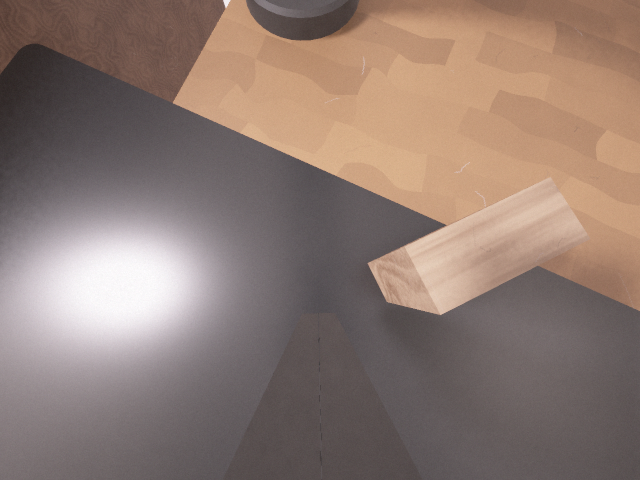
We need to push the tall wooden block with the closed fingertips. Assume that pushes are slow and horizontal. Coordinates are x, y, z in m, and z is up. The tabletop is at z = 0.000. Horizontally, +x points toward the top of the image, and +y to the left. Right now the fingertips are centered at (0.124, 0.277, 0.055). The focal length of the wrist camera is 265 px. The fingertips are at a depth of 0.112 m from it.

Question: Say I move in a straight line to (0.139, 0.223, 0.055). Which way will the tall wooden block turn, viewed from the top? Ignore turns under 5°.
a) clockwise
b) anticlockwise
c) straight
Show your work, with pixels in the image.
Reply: The push goes from (318, 323) to (441, 285).
In the image, it goes mostly right.
The center of mass is at (449, 254). Projected to the push's height, it's at (469, 249).
The push's line passes below the center of mass.
Pushing right, below the center of mass, turns it counterclockwise.
Answer: b

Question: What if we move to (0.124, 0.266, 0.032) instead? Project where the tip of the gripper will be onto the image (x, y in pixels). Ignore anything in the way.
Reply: (340, 316)

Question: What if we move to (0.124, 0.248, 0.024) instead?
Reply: (370, 314)

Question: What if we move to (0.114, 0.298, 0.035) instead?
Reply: (274, 337)

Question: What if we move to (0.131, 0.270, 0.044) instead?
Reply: (332, 304)

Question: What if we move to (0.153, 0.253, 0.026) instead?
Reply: (361, 261)

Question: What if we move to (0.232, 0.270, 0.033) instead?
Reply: (330, 121)
